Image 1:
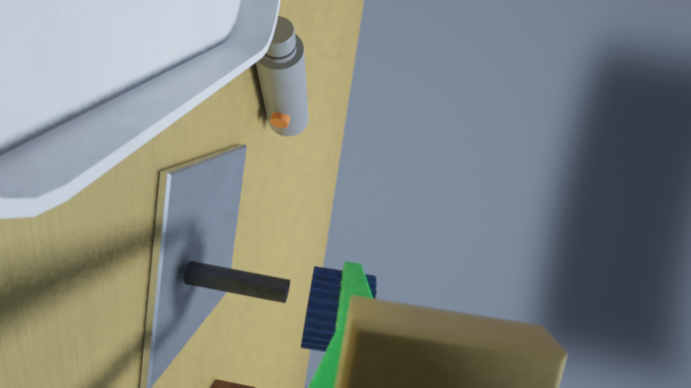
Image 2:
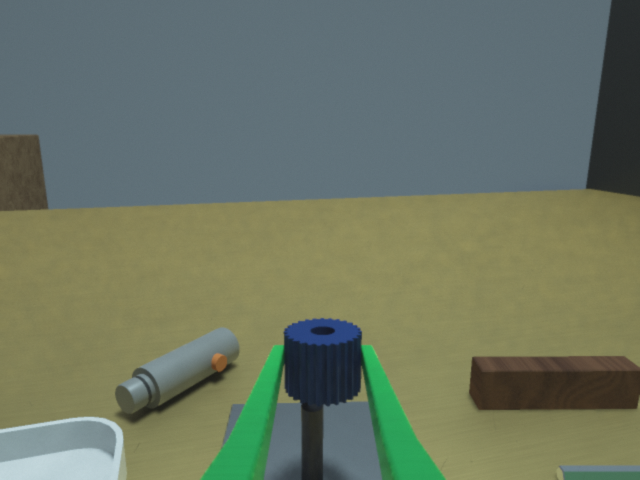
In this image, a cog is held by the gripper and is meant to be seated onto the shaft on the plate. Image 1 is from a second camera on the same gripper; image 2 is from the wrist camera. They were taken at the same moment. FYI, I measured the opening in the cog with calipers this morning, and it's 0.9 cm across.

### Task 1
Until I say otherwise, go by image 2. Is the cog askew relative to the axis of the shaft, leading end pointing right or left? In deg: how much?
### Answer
0.3° right

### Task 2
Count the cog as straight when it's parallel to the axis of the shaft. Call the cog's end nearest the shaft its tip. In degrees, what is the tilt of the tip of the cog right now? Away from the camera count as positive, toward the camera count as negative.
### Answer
-4.0°

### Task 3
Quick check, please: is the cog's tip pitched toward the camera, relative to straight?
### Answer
Yes

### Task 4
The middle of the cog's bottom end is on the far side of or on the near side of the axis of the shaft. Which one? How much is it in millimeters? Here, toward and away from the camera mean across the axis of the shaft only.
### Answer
0.0 mm
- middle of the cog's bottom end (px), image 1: (307, 306)
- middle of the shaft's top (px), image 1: (287, 291)
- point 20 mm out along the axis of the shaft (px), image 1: (344, 302)
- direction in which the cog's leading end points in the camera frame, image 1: [-0.99, -0.16, -0.03]
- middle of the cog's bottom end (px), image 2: (322, 387)
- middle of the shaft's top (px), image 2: (312, 405)
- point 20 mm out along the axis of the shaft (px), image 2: (312, 356)
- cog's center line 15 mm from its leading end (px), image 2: (322, 348)
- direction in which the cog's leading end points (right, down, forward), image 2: [0.00, 0.99, 0.17]
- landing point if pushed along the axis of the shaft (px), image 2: (322, 405)
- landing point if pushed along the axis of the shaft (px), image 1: (285, 302)
